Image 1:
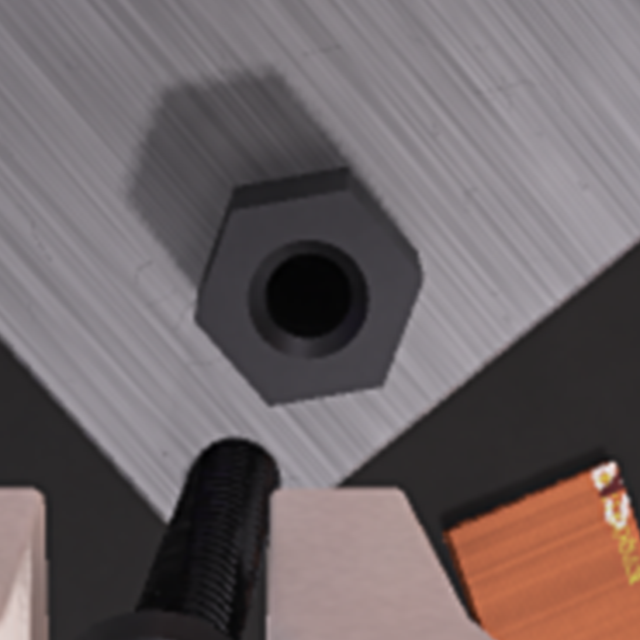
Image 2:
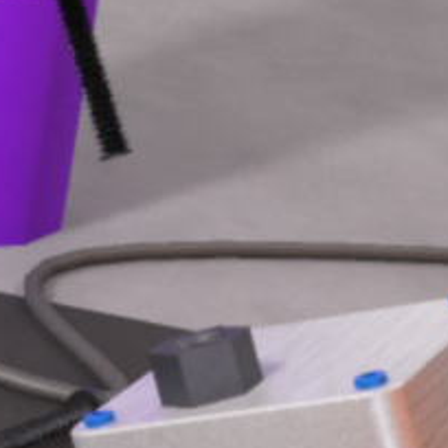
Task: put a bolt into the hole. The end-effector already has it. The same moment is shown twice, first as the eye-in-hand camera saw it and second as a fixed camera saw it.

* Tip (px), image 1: (236, 479)
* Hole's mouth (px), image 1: (308, 299)
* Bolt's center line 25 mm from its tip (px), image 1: (190, 619)
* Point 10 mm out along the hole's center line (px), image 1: (309, 332)
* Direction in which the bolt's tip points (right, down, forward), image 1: [0.08, -0.28, 0.96]
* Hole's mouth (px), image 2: (198, 339)
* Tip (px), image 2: (116, 156)
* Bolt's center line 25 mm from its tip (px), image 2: (74, 16)
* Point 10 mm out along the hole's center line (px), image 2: (183, 283)
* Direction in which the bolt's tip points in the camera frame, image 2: [0.29, 0.96, 0.03]
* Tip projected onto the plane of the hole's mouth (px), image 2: (167, 344)
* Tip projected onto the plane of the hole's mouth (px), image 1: (245, 346)
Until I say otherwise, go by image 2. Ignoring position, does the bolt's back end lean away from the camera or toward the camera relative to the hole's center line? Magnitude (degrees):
Away, 4.1°
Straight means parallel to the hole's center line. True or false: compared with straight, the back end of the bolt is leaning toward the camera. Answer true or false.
false
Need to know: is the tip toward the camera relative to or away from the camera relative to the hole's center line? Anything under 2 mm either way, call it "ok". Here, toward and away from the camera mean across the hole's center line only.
Away
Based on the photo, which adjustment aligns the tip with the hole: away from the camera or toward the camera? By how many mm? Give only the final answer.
Toward, 2.9 mm
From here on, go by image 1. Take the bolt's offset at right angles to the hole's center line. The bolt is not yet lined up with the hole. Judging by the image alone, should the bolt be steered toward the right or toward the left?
Toward the right
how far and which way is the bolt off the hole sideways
4.8 mm left
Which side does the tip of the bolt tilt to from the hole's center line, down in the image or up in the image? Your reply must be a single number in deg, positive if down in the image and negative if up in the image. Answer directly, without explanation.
0.3
